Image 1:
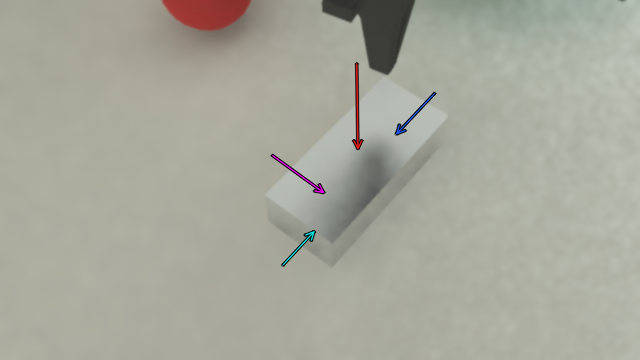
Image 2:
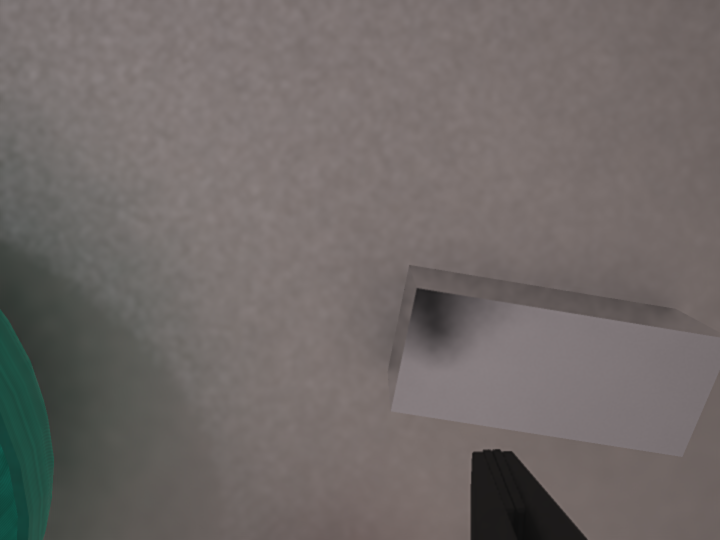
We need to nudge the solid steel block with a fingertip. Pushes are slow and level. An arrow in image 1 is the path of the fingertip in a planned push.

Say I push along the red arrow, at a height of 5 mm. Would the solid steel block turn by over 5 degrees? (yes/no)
yes

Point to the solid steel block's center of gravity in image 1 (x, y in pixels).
(358, 168)
